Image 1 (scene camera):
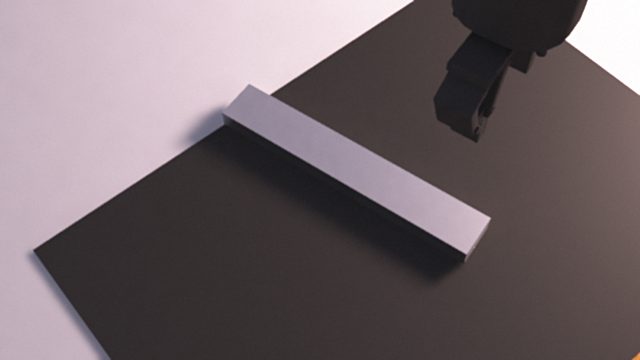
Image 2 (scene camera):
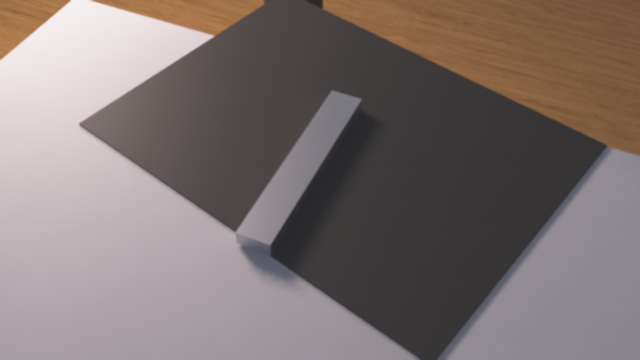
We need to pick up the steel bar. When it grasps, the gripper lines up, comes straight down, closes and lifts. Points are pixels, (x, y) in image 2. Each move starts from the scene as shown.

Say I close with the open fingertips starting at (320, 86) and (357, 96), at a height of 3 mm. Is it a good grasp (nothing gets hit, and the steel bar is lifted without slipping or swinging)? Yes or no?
No

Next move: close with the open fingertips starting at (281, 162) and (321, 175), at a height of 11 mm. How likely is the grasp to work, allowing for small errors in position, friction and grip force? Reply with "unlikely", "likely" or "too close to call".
too close to call

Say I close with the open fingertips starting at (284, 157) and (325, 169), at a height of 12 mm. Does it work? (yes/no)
yes

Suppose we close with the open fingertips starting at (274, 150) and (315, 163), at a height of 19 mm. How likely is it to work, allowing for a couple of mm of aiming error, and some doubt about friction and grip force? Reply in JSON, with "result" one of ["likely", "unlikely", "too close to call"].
{"result": "unlikely"}

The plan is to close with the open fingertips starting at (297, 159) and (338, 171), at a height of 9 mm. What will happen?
A finger hits the steel bar on the way in.

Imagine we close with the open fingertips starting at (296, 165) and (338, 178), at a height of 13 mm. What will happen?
A finger hits the steel bar on the way in.

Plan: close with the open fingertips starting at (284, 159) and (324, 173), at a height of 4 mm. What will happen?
It's held firmly, and lifts cleanly.

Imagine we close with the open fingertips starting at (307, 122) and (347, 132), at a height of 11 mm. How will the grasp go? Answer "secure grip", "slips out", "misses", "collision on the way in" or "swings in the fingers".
swings in the fingers

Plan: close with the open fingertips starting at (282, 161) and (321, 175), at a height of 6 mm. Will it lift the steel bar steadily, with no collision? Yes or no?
Yes
